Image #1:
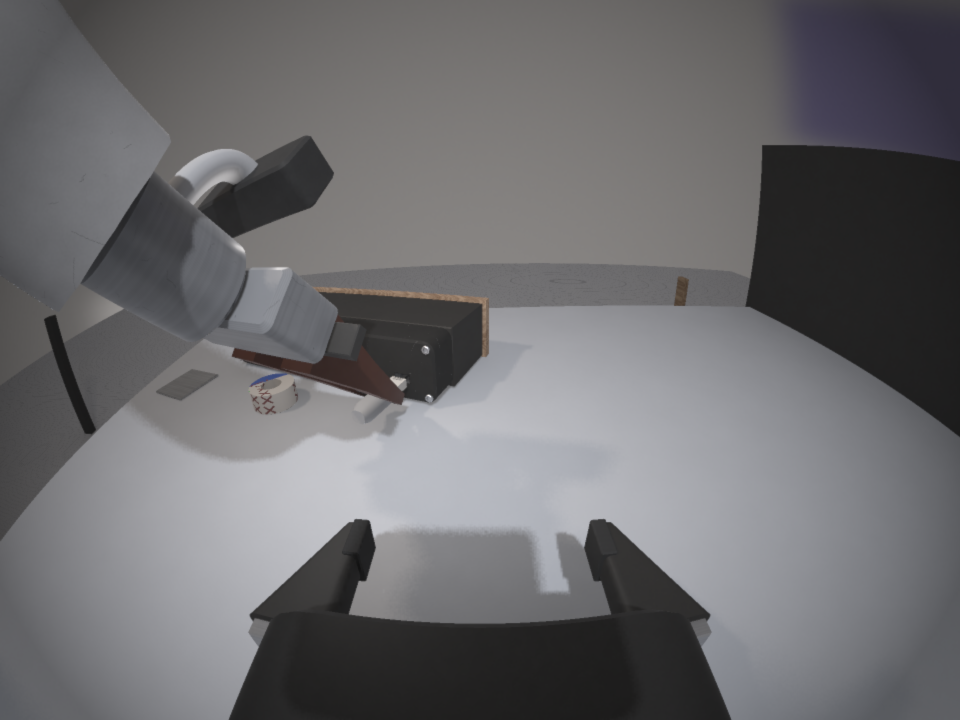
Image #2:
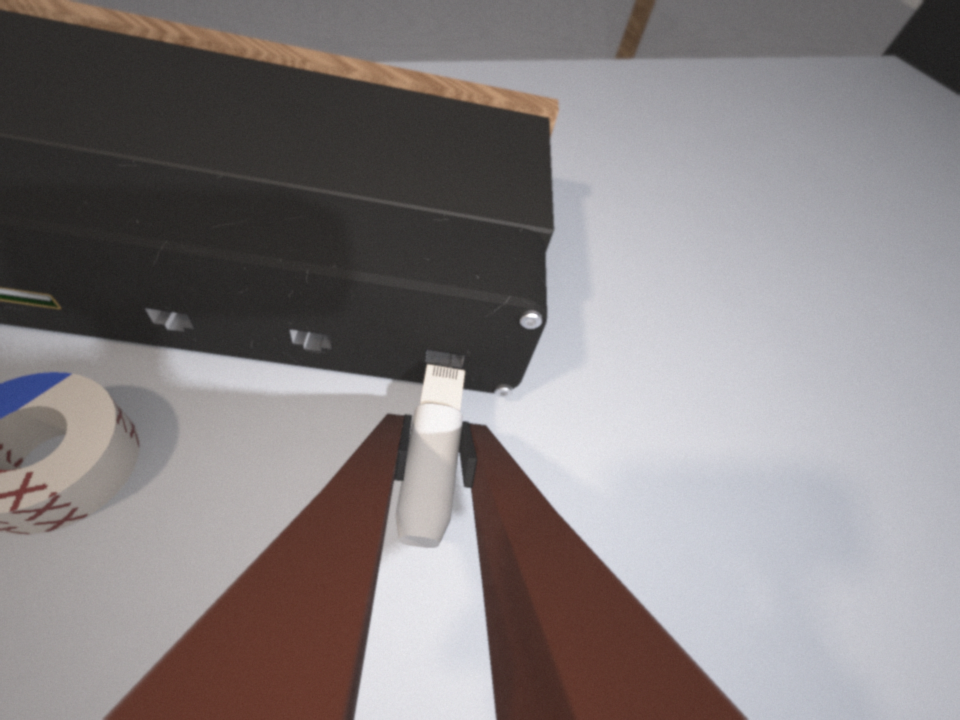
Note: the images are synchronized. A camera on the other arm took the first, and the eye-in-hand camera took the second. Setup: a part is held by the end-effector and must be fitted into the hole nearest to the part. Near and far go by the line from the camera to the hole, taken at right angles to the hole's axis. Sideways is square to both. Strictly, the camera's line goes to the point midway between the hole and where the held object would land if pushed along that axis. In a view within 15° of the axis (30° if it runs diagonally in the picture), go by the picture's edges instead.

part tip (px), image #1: [399, 381]
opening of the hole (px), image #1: [402, 378]
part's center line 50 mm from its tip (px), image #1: [359, 416]
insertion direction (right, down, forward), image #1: [0.34, -0.39, 0.86]
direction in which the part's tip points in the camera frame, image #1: [0.36, -0.40, 0.85]
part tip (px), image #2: [444, 372]
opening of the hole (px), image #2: [444, 359]
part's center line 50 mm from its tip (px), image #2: [420, 535]
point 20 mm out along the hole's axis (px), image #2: [437, 413]
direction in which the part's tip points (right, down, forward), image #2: [0.08, -0.81, 0.58]
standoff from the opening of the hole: 5.1 mm
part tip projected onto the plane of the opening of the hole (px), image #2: [446, 359]
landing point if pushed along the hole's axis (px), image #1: [403, 378]

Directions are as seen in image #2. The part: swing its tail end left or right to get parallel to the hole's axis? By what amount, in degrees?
right, 1°

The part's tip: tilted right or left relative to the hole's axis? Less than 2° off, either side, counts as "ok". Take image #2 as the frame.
ok
